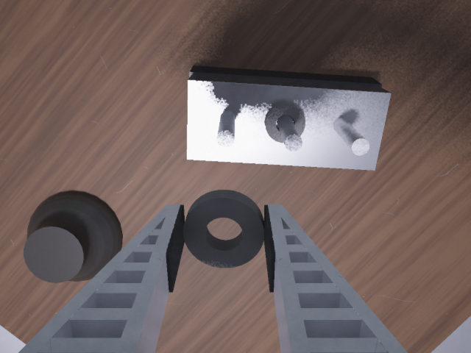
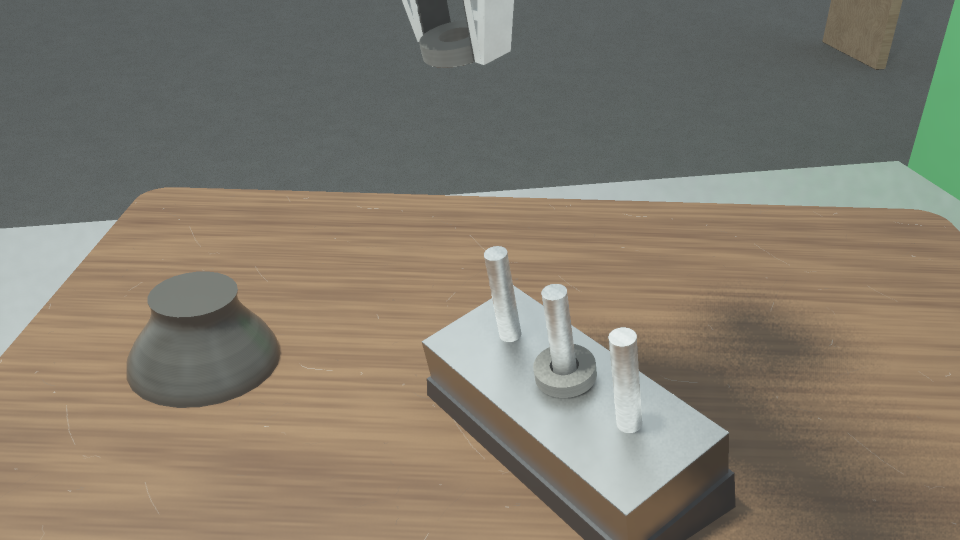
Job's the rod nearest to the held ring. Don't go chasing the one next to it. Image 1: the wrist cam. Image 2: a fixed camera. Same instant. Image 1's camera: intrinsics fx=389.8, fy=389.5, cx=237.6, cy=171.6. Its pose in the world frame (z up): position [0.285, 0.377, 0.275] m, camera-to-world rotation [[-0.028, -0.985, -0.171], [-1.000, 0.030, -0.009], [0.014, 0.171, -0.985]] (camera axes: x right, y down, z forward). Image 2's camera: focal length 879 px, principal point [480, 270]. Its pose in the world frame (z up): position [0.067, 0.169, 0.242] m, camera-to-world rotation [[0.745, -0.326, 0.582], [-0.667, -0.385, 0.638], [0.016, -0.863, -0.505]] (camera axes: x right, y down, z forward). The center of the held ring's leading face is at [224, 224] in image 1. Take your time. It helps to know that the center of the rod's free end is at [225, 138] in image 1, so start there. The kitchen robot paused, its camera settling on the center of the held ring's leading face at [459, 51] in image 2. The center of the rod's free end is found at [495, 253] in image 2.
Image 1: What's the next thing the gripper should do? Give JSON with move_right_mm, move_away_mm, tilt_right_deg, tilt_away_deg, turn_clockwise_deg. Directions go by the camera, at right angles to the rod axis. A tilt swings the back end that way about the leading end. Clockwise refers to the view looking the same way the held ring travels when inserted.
{"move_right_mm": -2.3, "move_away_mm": -1.0, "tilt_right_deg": 2, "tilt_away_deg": 0, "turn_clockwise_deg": 0}
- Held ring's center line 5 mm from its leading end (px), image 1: [223, 232]
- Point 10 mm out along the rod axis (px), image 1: [225, 145]
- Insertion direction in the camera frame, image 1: [0.00, -0.38, 0.93]
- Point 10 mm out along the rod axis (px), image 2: [491, 232]
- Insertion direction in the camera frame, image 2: [0.16, 0.78, 0.61]
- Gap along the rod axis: 83.8 mm
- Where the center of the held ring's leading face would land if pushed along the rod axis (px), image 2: [497, 257]
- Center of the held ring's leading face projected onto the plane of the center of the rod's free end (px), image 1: [230, 141]
